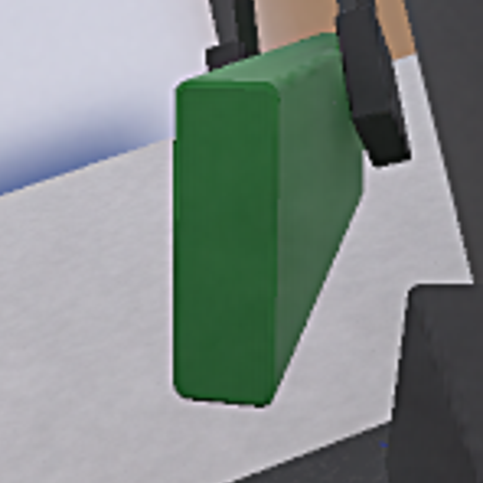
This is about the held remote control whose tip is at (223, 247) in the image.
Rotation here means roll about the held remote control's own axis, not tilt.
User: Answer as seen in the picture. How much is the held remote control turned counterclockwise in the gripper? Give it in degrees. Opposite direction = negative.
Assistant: -15
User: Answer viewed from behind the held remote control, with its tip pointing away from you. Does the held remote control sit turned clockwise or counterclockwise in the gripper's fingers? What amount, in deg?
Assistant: 15° counterclockwise
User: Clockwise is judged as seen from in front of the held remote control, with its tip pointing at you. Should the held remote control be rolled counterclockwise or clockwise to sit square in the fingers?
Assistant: Counterclockwise
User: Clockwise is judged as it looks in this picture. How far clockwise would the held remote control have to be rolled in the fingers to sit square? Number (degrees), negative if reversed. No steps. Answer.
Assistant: -15
